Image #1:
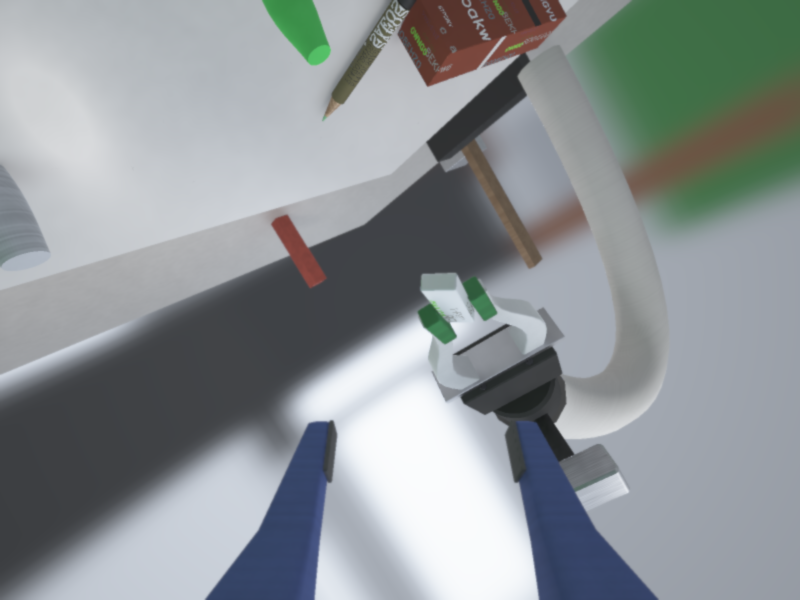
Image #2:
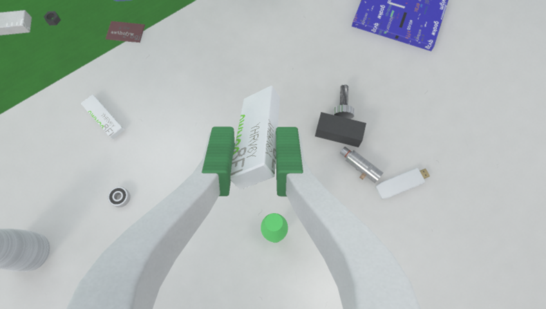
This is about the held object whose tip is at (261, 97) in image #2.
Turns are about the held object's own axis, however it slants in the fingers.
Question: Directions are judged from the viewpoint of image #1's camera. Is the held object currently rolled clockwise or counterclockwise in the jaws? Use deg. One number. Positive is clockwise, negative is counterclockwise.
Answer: 31
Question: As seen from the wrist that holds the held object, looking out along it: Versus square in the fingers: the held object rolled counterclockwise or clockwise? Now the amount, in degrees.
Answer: Counterclockwise, 31°
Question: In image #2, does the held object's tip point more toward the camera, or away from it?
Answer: Away
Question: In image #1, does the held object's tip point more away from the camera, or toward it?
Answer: Toward
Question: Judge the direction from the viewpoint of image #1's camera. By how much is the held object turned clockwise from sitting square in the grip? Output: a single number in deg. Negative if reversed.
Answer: 31
